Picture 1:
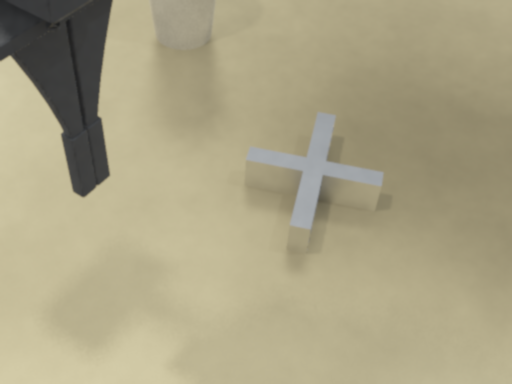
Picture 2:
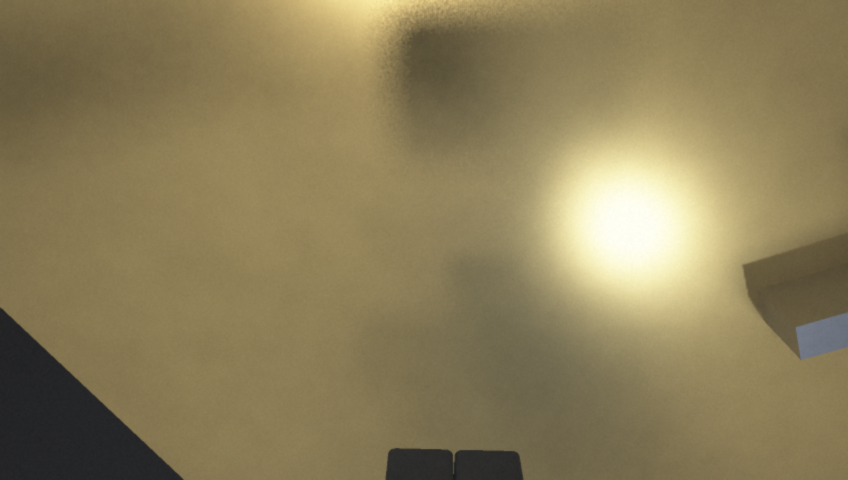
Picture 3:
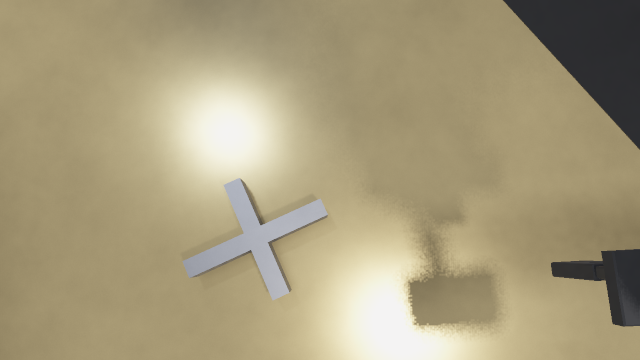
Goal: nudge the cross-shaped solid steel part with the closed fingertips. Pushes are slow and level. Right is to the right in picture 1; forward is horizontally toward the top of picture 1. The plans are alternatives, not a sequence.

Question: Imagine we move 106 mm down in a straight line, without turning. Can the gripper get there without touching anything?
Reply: Yes.

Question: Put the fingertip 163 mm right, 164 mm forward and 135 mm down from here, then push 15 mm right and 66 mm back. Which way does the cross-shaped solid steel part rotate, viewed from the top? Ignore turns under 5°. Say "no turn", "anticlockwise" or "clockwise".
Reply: clockwise

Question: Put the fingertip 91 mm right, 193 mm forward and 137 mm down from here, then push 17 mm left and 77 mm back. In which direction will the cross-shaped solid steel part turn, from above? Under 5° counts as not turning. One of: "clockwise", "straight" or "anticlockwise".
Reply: anticlockwise

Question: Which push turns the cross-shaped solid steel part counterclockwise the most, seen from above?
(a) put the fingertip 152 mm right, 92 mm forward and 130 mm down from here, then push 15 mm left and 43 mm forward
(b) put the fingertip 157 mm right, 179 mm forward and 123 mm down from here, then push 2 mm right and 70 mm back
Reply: (a)

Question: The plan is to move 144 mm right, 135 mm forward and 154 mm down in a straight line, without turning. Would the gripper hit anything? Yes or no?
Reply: Yes

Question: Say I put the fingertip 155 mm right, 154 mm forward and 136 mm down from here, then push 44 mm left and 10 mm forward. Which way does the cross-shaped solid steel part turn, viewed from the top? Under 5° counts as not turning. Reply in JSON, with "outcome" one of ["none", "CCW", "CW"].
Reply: {"outcome": "CCW"}

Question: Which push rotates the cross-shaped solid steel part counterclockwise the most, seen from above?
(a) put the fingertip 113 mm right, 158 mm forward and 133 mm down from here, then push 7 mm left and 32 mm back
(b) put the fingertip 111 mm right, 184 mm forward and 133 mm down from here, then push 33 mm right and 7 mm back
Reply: (a)

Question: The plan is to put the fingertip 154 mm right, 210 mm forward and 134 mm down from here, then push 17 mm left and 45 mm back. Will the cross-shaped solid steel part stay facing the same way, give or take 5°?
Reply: Yes

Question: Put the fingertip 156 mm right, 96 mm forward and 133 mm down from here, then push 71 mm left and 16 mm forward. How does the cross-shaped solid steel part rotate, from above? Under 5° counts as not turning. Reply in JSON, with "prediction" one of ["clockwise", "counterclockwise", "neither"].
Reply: {"prediction": "clockwise"}

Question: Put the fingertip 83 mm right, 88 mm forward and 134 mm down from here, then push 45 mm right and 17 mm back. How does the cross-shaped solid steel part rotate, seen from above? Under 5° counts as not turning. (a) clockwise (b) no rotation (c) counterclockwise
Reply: c
